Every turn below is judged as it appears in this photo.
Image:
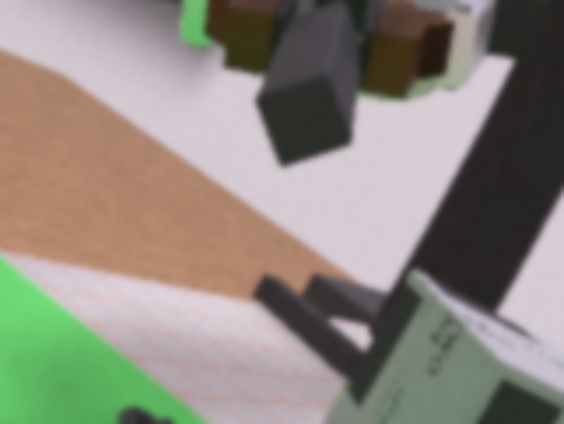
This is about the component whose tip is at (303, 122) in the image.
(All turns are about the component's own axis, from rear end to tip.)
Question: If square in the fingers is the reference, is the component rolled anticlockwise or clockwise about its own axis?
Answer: anticlockwise
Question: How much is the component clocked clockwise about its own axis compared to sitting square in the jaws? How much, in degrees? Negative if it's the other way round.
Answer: -28
